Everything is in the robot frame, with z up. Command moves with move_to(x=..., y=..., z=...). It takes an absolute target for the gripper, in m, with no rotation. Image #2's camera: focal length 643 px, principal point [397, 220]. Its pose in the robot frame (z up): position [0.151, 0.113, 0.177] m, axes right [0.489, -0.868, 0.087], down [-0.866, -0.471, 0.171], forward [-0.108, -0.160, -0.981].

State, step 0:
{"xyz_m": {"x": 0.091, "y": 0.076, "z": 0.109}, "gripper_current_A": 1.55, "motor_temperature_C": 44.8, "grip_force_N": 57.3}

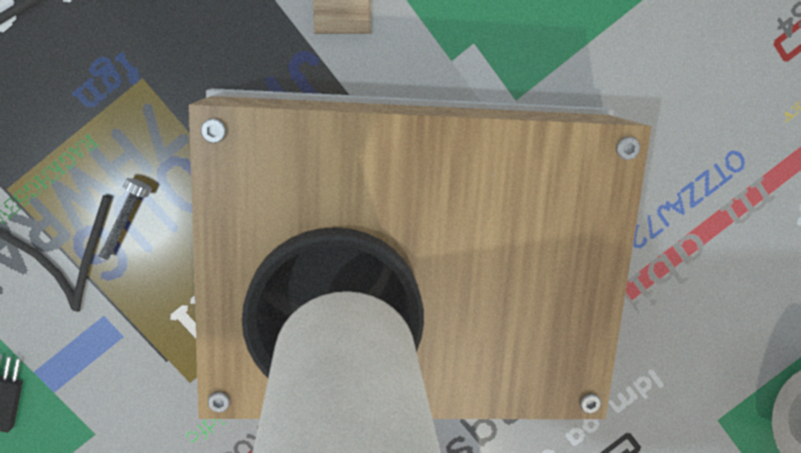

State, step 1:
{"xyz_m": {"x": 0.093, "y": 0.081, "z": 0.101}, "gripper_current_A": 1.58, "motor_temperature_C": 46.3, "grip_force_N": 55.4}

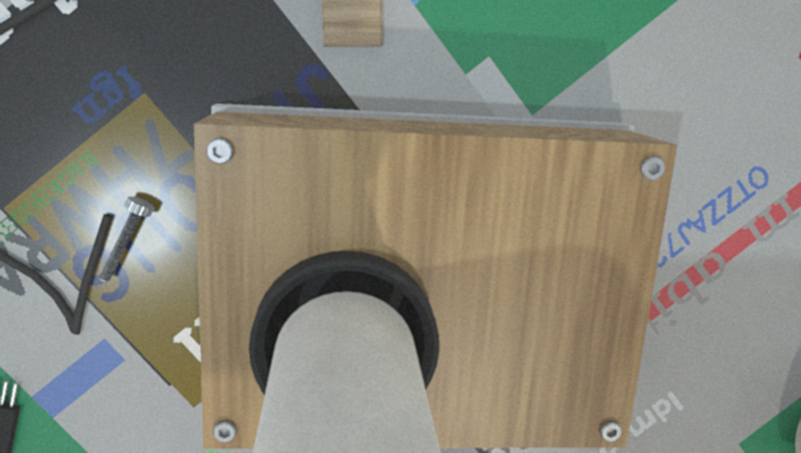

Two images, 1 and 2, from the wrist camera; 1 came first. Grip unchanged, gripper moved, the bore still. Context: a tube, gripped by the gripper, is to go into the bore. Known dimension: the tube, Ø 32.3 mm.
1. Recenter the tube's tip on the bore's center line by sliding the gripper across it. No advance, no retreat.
move_to(x=0.095, y=0.082, z=0.101)

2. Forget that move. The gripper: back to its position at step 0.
move_to(x=0.091, y=0.076, z=0.109)
